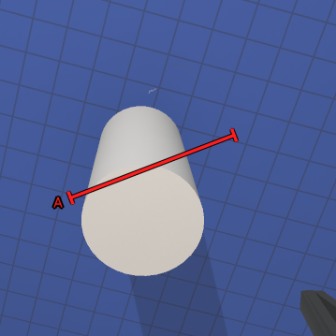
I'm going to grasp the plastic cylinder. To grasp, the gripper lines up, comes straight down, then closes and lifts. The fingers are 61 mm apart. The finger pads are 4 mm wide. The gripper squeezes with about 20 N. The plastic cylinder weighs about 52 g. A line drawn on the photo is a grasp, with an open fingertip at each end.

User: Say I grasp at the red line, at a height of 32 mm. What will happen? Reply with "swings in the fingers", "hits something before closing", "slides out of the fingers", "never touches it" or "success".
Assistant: success
